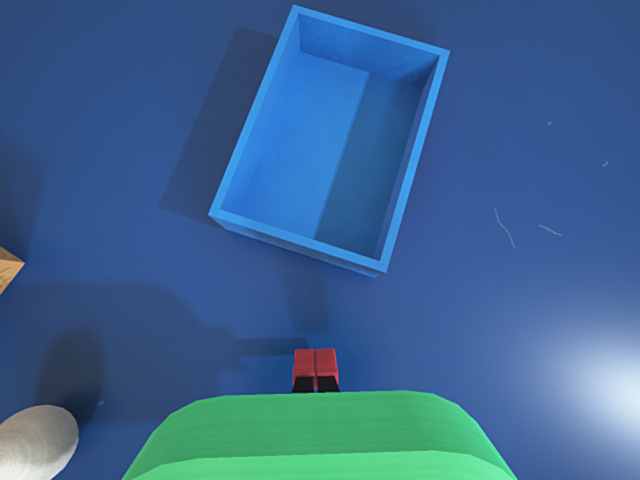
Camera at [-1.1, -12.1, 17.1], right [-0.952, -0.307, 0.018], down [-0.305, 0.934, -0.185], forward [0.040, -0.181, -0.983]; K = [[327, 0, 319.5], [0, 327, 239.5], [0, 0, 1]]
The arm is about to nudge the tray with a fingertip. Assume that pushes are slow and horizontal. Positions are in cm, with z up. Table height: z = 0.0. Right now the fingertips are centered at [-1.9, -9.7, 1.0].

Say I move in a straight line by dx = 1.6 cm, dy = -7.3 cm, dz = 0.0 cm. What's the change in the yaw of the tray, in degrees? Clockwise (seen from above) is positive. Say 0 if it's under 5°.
0
